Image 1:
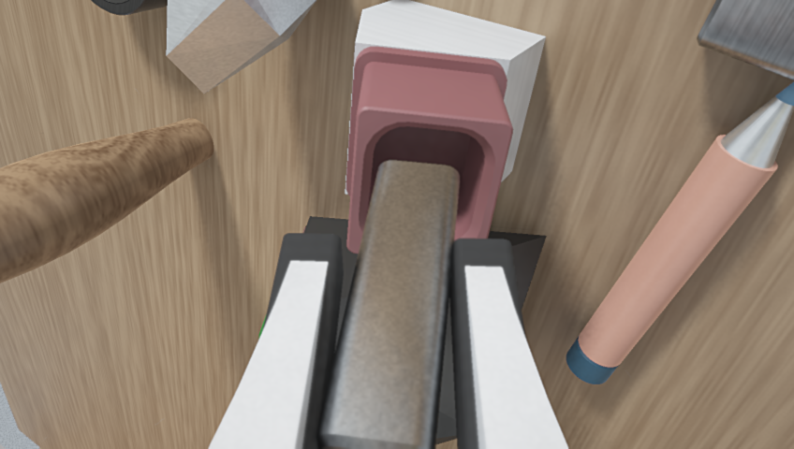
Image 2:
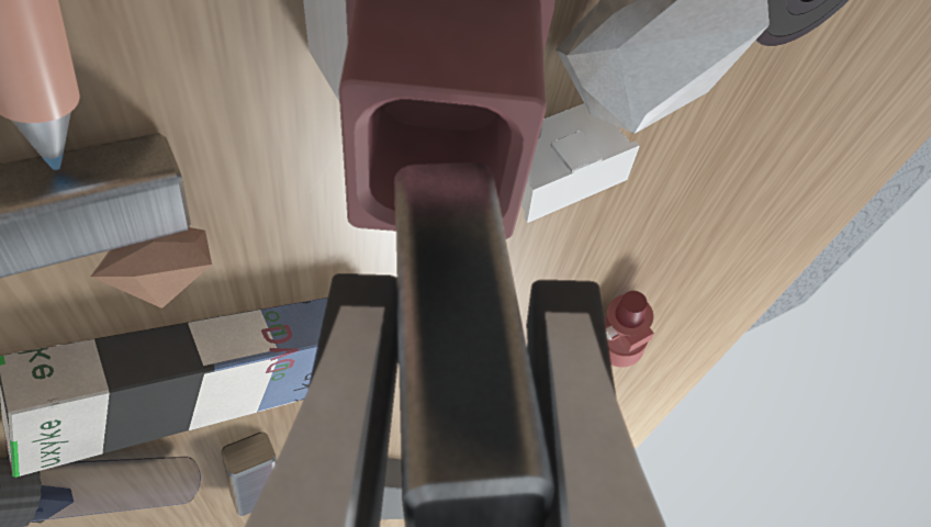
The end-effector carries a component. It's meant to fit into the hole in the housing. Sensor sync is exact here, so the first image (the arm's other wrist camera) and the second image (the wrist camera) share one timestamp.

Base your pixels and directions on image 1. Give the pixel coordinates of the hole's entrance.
(424, 193)

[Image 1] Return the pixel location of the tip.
(417, 198)

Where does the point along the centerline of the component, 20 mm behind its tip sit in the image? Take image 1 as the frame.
(403, 289)

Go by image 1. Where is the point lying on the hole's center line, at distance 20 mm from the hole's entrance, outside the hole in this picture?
(427, 261)

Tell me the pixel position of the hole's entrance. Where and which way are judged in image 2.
(436, 172)

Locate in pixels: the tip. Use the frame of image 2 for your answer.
(444, 210)

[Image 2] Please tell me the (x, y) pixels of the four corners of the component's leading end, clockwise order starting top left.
(400, 167), (486, 163), (483, 249), (406, 253)

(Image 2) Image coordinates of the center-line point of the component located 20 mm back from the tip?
(455, 314)

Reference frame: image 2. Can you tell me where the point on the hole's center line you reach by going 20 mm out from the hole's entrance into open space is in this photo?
(427, 289)

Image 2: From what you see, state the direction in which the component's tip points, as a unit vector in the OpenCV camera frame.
[-0.09, -0.69, 0.71]

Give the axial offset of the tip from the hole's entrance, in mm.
5

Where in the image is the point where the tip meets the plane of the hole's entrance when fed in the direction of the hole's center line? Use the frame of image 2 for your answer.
(446, 182)

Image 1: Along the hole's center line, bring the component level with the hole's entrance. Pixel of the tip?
(417, 183)

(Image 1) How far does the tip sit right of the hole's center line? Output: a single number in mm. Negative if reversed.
-1

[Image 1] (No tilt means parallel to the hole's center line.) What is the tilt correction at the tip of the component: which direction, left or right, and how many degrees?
Left, 8°

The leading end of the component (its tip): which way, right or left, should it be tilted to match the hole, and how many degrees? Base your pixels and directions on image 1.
Left, 8°

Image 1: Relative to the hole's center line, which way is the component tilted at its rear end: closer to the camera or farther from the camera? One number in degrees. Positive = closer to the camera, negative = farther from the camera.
-11

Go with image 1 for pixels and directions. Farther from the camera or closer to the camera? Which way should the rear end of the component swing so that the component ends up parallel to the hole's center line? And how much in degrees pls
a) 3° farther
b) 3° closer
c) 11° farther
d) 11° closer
d

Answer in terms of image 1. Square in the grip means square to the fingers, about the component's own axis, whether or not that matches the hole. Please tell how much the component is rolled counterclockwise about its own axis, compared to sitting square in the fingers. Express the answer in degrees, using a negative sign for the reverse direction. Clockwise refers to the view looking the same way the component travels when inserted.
1

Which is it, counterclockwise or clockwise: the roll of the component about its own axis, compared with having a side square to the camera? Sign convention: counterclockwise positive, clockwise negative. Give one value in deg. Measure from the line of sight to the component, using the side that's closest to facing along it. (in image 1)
4

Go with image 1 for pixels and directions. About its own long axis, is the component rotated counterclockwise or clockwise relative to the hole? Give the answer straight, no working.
Counterclockwise

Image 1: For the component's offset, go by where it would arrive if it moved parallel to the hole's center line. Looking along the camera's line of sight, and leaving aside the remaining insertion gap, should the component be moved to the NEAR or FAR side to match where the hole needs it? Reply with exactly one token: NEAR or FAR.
FAR

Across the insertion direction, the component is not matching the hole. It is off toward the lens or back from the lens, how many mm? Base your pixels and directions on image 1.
Toward the lens, 2 mm.
